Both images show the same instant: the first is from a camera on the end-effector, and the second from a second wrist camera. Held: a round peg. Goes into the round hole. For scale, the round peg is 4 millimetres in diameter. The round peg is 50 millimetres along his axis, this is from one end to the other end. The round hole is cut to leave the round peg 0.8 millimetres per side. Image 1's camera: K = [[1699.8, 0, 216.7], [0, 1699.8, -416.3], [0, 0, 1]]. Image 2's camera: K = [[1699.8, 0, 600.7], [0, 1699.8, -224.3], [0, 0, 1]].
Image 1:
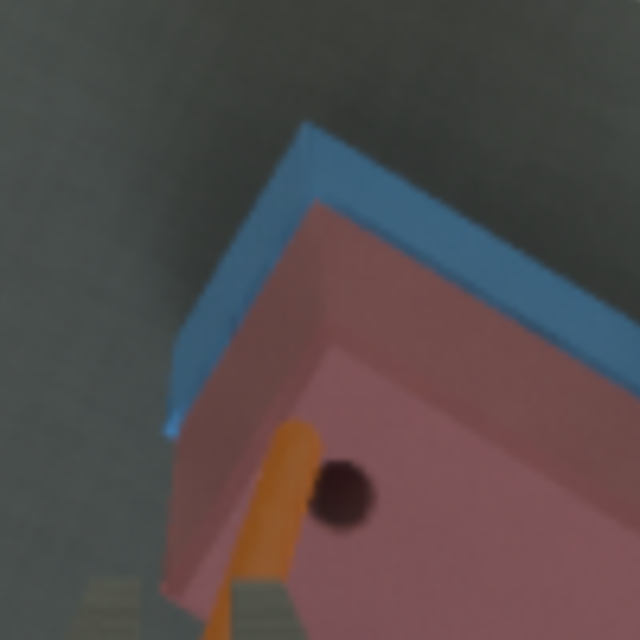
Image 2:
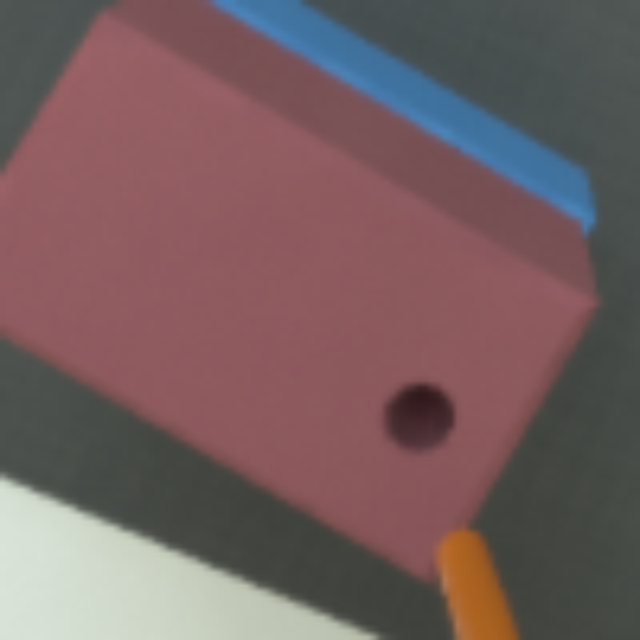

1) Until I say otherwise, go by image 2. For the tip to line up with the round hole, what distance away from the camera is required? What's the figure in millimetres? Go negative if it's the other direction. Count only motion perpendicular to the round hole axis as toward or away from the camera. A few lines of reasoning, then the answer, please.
Image 2: tip at (460, 552), round hole at (420, 420)
Image 1: tip at (297, 442), round hole at (339, 495)
Let g be the gap along the axis, d the offset away from image 2's camera, and s the offset to the right in image 2
s ≈ 4.3 mm
In image 2 it looks 9.3 mm out along the axis: 0.33 g + 0.94 d - 0.04 s = 9.3
In image 1 it looks -3.9 mm out along the axis: 0.44 g - 0.88 d - 0.16 s = -3.9
Solving: g = 7.6 mm, d = 7.4 mm
=> -7.4
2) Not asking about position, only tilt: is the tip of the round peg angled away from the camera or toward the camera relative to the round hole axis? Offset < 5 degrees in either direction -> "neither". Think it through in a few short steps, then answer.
Tip at (460, 552)
10 mm back along its center line: (479, 610)
If it were straight, that would be at (457, 610)
The difference has a component of 0.1 px away from the camera
At about 13.83 px/mm, that's 0.1 / 13.83 = 0.0 mm
Its tail end leans asin(0.0 / 10) = 0° that way
=> neither
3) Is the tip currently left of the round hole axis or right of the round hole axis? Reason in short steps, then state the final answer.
Tip at (460, 552), round hole at (420, 420)
Gap along the axis ≈ 7.6 mm
Pushed straight in, it lands at (463, 513)
Its miss has a component of 51.2 px right
Scale that way ≈ 11.97 px/mm
Offset = 51.2 / 11.97 = 4.3 mm
=> Right
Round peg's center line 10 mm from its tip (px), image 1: (278, 503)
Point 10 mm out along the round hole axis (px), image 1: (345, 560)
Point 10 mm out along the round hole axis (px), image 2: (414, 465)
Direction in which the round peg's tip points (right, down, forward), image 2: [-0.22, 0.01, 0.98]
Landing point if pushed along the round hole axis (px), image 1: (296, 400)
